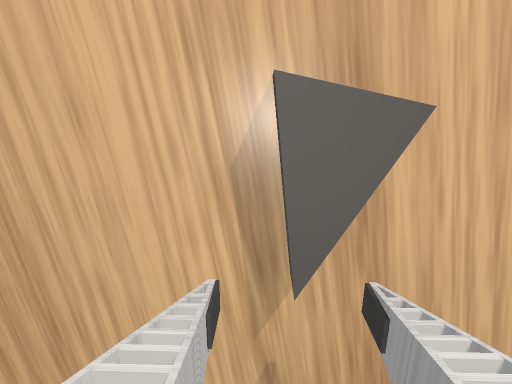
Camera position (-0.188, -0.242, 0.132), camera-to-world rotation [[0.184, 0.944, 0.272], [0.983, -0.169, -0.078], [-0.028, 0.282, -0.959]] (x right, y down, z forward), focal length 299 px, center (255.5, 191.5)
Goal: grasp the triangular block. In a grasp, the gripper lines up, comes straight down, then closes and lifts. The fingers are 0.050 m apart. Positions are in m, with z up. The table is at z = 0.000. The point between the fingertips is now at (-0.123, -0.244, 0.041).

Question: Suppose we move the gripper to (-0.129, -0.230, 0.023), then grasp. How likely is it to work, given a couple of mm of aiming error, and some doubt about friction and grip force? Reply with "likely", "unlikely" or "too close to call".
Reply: too close to call

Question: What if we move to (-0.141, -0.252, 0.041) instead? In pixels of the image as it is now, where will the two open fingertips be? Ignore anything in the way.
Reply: (185, 250) and (334, 253)
